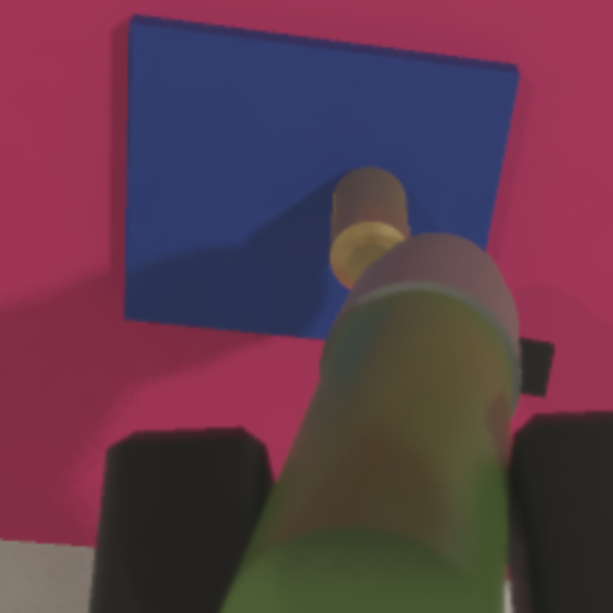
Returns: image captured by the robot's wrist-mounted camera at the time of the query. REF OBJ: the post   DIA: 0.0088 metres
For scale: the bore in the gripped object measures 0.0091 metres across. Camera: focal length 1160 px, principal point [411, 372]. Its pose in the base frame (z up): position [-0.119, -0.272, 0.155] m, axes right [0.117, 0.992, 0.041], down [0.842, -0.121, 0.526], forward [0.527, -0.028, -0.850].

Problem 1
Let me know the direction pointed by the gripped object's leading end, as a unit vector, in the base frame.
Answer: [0.25, 0.09, -0.97]
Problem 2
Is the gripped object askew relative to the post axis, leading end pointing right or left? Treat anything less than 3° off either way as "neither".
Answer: Right
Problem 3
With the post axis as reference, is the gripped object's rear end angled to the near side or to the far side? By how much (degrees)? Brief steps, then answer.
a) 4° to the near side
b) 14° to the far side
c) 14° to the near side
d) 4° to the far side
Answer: If it were straight, the gripped object would be seen about 29° from end-on
It's seen about 15° from end-on
Its rear end leans 29 - 15 = 14° to the near side, so its leading end points to the far side
Answer: c
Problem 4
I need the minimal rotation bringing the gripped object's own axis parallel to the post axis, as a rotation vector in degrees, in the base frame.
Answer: [-5, 14, 0]
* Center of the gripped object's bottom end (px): [436, 302]
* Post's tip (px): [370, 265]
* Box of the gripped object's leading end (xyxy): [364, 232, 507, 370]
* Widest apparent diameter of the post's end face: 49 px
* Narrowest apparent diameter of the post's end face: 44 px
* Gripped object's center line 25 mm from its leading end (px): [418, 381]
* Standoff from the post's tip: 8.8 mm
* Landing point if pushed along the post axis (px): [431, 263]
